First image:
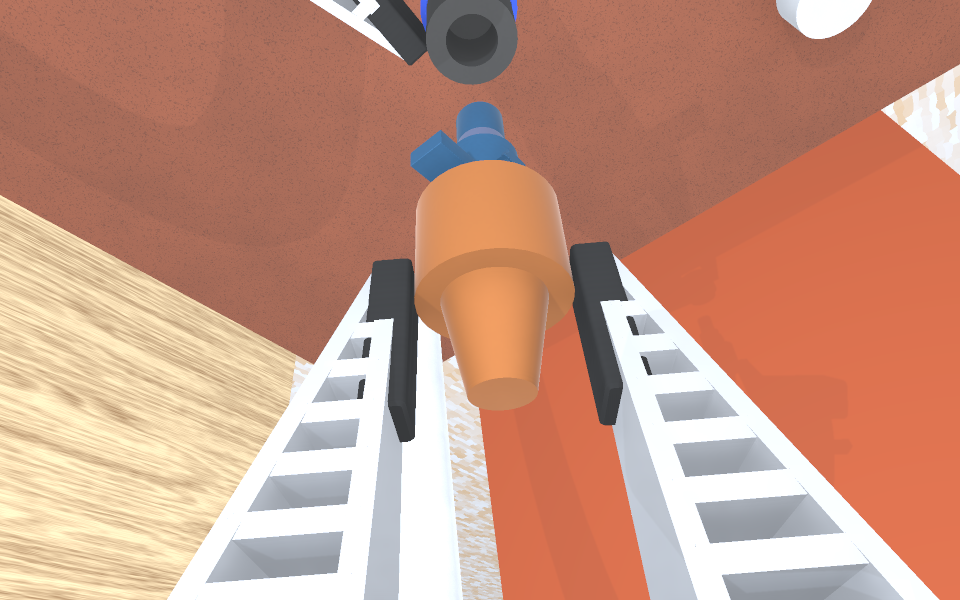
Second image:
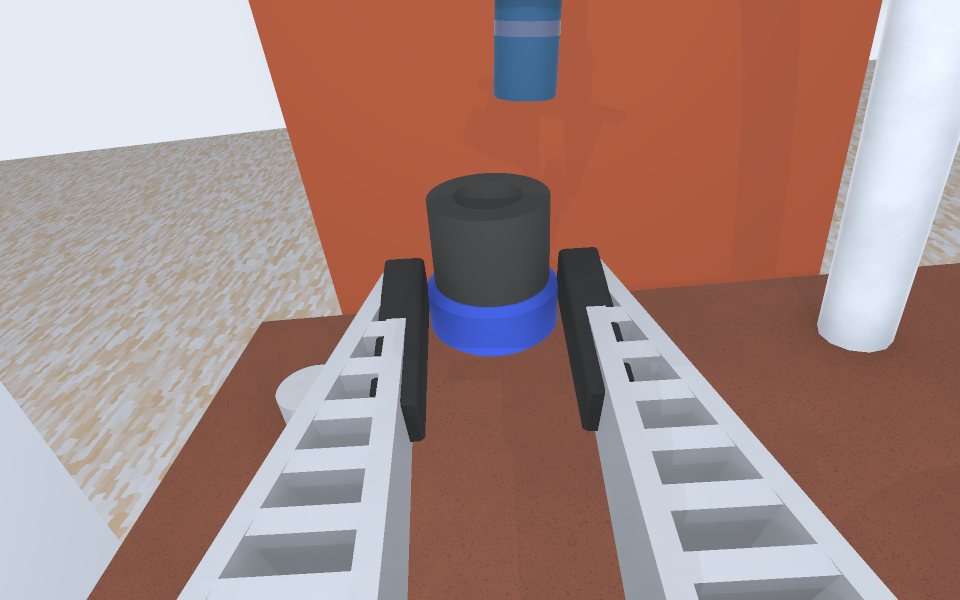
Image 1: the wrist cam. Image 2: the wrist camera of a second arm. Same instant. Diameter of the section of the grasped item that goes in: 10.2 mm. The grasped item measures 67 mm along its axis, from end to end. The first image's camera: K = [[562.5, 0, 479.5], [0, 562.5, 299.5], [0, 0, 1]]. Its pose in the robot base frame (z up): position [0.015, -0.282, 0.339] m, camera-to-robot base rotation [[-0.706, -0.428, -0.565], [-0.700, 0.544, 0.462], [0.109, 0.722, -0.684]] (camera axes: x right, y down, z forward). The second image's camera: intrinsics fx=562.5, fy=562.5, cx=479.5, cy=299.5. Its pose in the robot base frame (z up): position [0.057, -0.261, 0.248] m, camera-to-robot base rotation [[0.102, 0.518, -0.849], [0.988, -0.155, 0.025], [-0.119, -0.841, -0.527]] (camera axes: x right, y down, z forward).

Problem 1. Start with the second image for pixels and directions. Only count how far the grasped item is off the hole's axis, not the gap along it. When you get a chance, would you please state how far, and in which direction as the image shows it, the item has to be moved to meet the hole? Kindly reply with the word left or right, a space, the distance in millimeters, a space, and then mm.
left 6.5 mm

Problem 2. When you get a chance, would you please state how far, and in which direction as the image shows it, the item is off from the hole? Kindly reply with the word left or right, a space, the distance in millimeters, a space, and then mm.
right 6.5 mm

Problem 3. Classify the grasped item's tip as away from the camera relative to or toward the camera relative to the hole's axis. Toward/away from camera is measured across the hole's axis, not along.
away

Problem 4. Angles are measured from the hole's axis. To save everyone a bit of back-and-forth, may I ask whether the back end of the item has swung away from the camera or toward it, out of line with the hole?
Away

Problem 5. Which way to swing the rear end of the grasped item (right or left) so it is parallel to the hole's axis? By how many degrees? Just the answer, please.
left, 3°

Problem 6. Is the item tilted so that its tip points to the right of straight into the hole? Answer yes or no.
no
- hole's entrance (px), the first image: x=472, y=41
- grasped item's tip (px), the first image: x=479, y=120
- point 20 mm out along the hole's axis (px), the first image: x=476, y=86
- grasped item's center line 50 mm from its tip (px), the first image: x=494, y=304
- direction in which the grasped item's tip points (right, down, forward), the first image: [-0.05, -0.80, 0.60]
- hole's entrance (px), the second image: x=487, y=194
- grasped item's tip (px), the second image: x=524, y=96
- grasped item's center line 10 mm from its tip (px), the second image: x=527, y=28
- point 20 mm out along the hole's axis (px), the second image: x=481, y=62
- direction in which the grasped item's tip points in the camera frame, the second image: [0.00, 0.88, 0.48]
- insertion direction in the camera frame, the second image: [0.06, 0.84, 0.54]
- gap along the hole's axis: 12.7 mm
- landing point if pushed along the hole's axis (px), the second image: x=525, y=171
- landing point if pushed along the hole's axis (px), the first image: x=476, y=91
